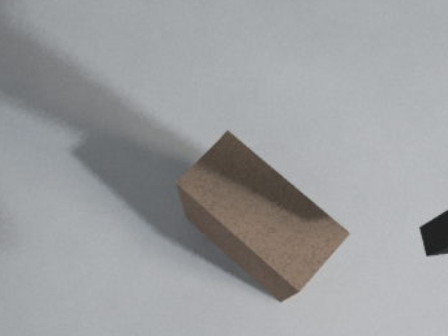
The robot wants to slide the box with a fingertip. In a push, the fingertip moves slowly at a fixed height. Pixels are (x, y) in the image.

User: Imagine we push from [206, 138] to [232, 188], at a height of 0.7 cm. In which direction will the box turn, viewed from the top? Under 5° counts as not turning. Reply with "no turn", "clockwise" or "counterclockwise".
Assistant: no turn
